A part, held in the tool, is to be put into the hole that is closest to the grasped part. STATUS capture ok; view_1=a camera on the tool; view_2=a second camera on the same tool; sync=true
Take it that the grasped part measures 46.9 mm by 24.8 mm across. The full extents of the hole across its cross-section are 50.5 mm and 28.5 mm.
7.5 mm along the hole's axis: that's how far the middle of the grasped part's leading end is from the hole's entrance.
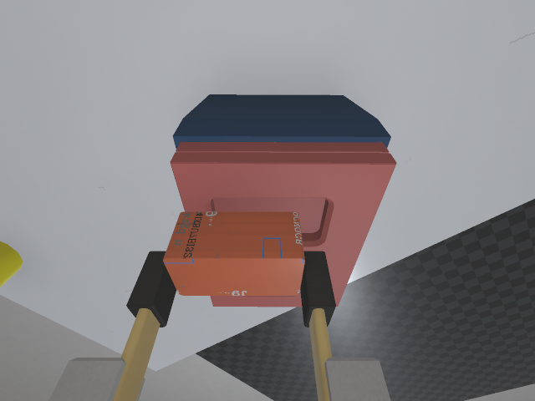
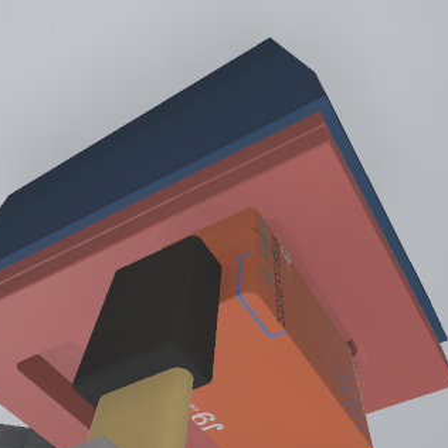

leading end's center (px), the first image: (241, 232)
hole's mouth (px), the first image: (269, 224)
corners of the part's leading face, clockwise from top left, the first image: (178, 211), (299, 211), (294, 250), (191, 250)
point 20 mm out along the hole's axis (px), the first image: (269, 261)
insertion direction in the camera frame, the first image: [0.00, -0.67, 0.74]
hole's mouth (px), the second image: (269, 319)
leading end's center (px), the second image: (256, 307)
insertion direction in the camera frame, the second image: [0.00, -0.46, 0.89]
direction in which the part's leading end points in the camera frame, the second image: [0.00, -0.46, 0.89]
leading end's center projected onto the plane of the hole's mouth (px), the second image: (256, 282)
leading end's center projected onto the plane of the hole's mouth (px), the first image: (242, 219)

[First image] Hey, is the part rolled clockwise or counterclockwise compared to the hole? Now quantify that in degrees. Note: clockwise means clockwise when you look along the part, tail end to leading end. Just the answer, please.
0°

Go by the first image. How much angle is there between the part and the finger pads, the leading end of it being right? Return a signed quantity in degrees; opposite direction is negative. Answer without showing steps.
0

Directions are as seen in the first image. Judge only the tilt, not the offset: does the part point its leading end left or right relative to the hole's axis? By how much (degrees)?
0°

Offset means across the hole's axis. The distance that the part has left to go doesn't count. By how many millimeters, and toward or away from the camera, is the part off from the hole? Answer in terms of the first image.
2.3 mm toward the camera.

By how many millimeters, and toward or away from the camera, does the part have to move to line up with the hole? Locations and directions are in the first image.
2.3 mm away from the camera.
